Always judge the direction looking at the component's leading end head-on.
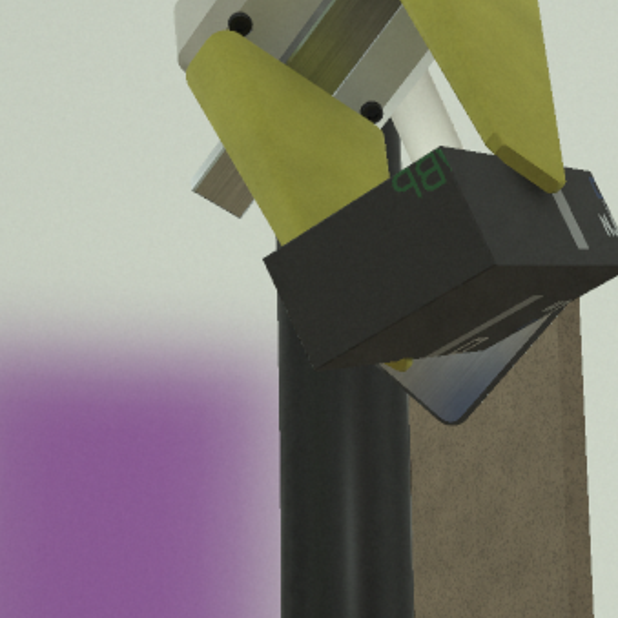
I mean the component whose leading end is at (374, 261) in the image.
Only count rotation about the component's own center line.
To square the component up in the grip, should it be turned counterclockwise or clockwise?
counterclockwise
